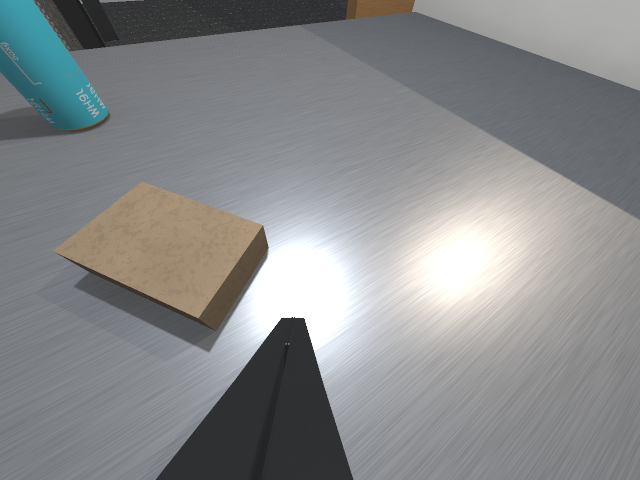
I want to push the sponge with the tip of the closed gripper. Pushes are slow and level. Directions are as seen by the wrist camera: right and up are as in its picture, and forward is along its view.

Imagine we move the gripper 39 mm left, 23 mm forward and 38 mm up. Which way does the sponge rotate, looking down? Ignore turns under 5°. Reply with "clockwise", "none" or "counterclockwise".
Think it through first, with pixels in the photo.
The push goes from (292, 331) to (239, 262).
In the photo, it goes mostly up.
The center of mass is at (175, 249). Projected to the push's height, it's at (180, 255).
The push's line passes right of the center of mass.
Pushing up, right of the center of mass, turns it counterclockwise.
Answer: counterclockwise
